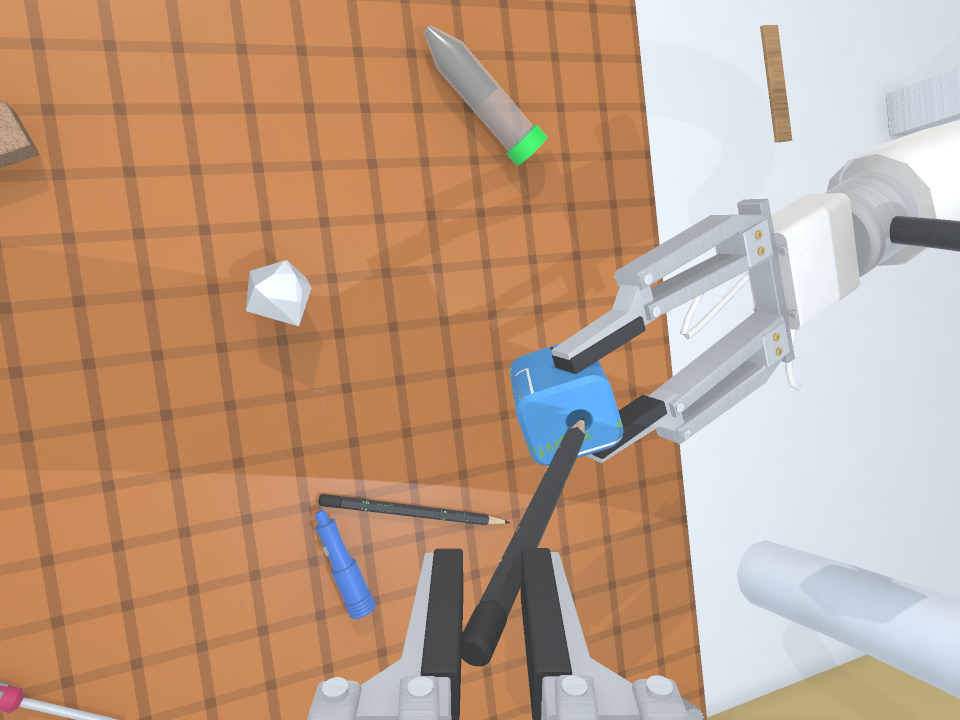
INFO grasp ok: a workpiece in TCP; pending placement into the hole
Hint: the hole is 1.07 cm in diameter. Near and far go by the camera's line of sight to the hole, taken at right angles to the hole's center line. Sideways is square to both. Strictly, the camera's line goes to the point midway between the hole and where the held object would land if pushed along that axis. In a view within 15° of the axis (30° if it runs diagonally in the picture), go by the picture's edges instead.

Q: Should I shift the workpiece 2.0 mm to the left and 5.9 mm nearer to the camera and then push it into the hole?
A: No. That move goes the wrong way. Tilt the workpiece's rear end 16° to the right and 12° further from the camera, pivoting on its leading end. Shift the workpiece 2.0 mm to the left and 5.9 mm further from the camera. Then guide it straight in.
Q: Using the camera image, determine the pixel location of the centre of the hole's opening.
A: (579, 421)
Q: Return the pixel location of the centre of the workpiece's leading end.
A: (583, 418)
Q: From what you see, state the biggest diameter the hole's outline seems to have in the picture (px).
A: 27
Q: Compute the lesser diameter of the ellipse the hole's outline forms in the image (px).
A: 23
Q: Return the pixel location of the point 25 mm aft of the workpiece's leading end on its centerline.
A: (571, 444)
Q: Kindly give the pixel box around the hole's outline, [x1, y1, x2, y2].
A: [566, 410, 592, 433]
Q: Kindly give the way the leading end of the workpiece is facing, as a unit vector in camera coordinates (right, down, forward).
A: [0.31, -0.28, 0.91]
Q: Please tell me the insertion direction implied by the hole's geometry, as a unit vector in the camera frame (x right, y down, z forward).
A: [-0.02, -0.39, 0.92]
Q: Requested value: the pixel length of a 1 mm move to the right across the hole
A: 2.5
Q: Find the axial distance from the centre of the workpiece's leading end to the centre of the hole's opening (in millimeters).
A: 9.0
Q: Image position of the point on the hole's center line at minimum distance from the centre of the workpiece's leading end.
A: (583, 432)
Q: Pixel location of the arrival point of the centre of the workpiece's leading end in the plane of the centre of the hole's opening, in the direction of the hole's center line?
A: (579, 408)
